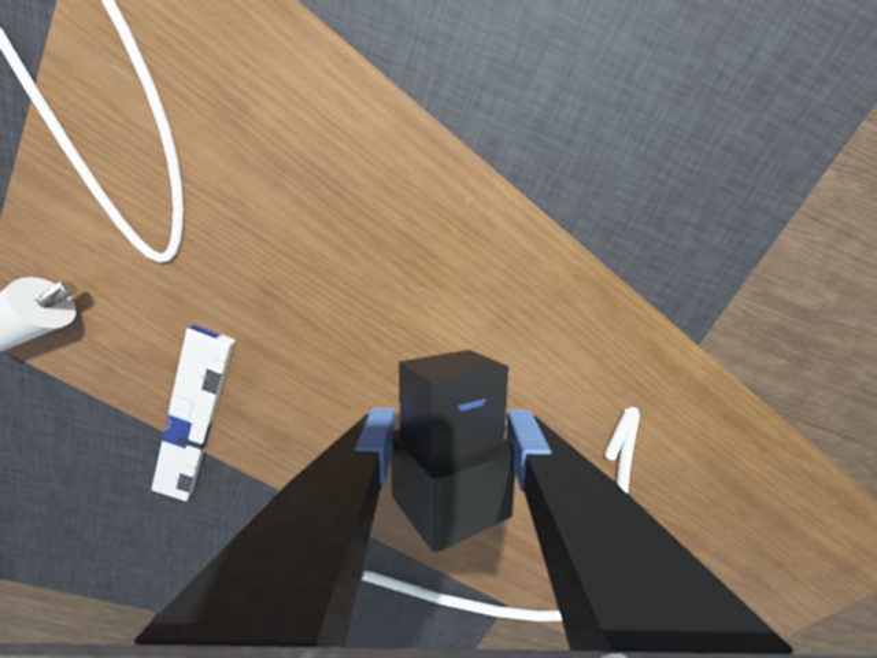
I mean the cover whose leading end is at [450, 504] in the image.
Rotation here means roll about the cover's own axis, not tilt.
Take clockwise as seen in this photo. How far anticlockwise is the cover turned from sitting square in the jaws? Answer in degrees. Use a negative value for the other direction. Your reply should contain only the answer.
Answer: 32
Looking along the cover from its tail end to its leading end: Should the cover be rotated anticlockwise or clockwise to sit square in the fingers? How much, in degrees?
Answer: clockwise, 32°
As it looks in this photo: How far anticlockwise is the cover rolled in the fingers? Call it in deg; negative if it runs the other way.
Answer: 32
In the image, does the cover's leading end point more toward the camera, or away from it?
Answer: away
